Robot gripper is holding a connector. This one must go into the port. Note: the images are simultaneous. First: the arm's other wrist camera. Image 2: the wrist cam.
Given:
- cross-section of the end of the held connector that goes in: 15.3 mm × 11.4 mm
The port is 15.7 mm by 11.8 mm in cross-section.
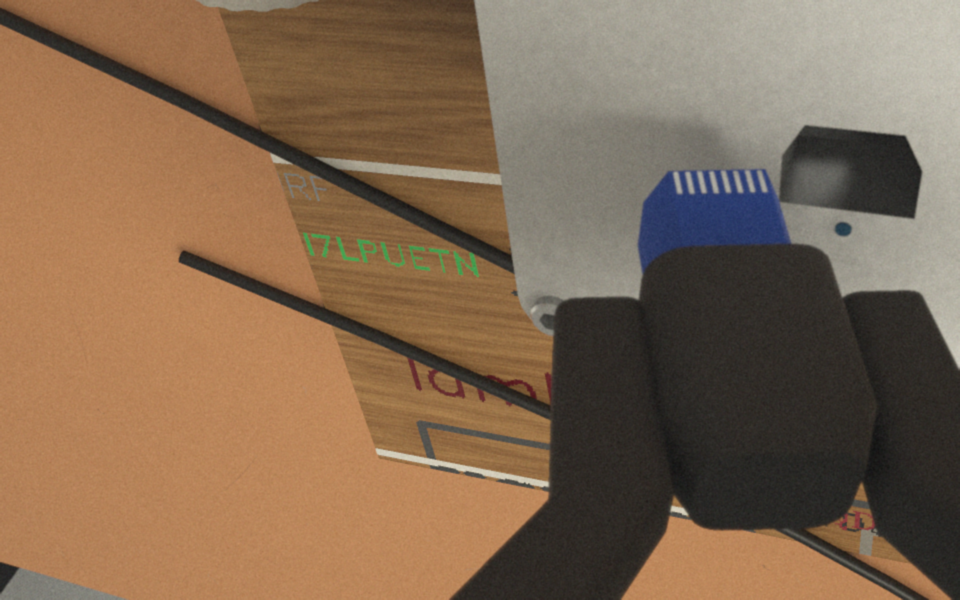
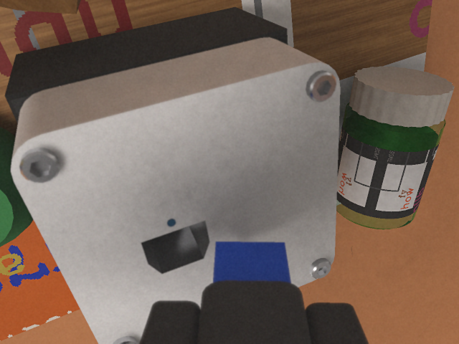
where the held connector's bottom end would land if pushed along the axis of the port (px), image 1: [728, 151]
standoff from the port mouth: 10.5 mm
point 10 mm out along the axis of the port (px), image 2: [190, 278]
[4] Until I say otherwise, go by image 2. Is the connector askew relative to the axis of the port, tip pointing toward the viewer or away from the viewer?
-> away
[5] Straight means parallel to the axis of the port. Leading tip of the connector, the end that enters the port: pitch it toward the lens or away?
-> Toward the lens
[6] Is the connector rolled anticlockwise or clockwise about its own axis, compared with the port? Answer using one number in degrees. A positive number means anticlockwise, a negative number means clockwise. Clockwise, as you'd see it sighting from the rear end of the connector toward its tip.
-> -8
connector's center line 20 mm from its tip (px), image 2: [252, 334]
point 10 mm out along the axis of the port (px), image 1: [836, 226]
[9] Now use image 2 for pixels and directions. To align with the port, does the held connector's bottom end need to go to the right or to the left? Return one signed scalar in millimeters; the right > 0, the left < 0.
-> -13.7
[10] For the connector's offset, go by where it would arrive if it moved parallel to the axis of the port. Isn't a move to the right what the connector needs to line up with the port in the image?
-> No
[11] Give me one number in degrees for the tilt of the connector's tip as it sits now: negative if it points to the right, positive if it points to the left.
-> -20°
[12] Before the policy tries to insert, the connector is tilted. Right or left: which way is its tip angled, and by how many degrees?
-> Right, 20 degrees
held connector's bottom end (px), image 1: [709, 206]
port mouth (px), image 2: [178, 249]
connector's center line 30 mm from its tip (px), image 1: [758, 419]
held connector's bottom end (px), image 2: [249, 260]
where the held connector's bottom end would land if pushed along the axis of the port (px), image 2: [232, 232]
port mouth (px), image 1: [849, 171]
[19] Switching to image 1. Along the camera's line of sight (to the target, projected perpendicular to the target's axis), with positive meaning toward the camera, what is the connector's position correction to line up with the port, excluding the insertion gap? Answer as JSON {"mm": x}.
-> {"mm": 1.5}
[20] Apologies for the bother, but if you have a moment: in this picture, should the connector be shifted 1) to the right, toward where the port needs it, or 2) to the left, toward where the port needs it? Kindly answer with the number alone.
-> 1
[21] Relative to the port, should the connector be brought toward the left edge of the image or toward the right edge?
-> It should be brought toward the right edge.
